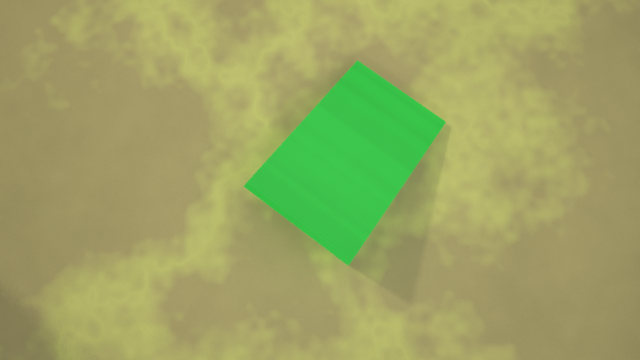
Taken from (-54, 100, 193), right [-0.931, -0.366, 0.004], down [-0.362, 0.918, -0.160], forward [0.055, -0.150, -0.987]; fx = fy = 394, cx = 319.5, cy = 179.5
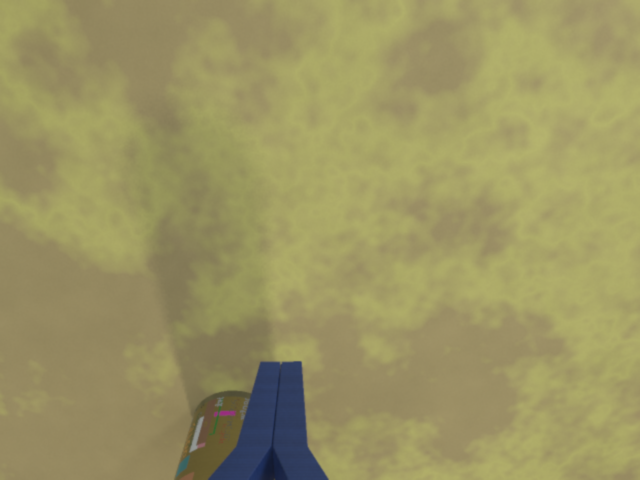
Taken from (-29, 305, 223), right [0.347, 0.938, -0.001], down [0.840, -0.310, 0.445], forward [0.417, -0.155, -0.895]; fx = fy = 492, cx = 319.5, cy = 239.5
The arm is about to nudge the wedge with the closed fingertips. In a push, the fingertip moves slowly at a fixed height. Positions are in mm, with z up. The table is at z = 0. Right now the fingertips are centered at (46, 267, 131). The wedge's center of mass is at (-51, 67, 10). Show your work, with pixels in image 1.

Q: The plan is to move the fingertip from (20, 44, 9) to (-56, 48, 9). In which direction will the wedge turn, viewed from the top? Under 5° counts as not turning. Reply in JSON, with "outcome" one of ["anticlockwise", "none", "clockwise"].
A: Center of mass: (337, 173)
Path: (220, 79) to (361, 142)
Looking along the push, its line passes 19 mm left of the center of mass.
Pushing on the left turns it clockwise.
Answer: {"outcome": "clockwise"}
